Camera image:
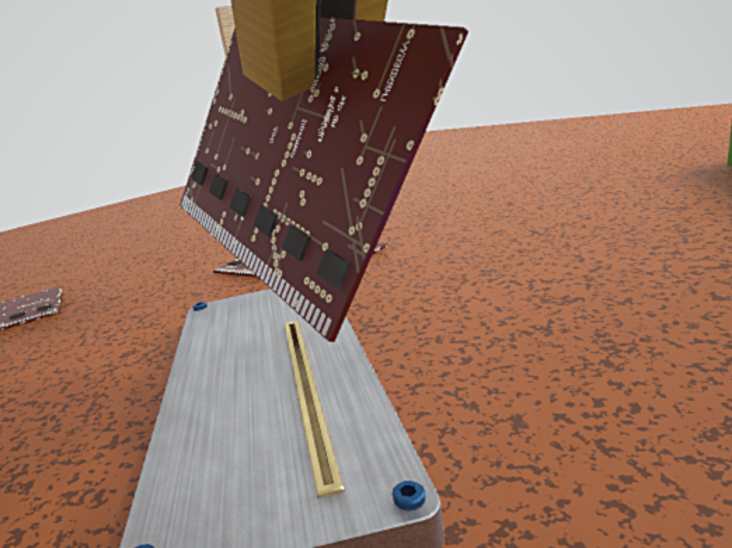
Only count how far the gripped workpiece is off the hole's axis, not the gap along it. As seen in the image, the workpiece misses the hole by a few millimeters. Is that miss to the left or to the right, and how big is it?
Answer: To the left, 9.8 mm
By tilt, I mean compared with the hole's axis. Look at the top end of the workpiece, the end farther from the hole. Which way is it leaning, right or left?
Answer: Right
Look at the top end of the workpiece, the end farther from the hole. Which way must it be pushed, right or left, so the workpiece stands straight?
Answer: Left
